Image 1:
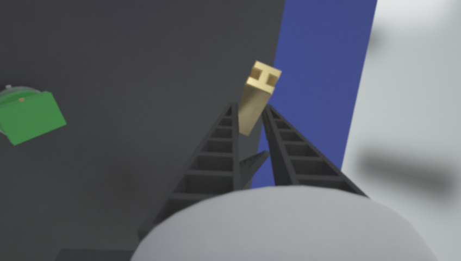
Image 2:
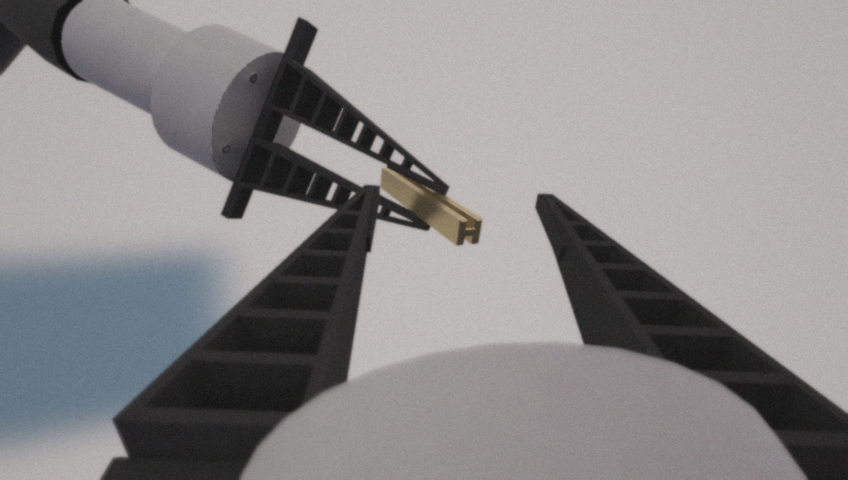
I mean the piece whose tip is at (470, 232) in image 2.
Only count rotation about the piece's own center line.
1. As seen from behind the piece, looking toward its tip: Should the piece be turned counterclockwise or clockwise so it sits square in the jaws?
counterclockwise

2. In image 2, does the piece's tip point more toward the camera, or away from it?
toward

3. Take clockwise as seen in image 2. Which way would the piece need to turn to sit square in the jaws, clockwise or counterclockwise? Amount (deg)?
clockwise, 21 degrees

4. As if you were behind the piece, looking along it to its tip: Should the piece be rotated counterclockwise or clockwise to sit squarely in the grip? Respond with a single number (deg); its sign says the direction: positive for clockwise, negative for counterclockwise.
-21
